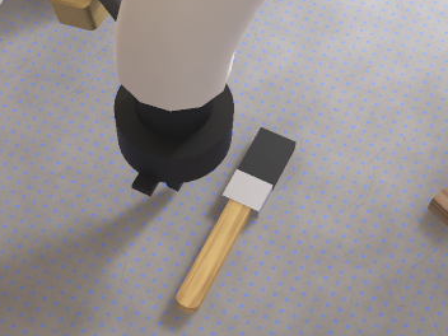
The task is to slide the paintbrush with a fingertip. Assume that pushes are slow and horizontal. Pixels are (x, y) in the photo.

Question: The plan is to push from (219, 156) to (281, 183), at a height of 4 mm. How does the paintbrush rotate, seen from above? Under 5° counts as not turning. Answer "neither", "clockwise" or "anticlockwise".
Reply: clockwise
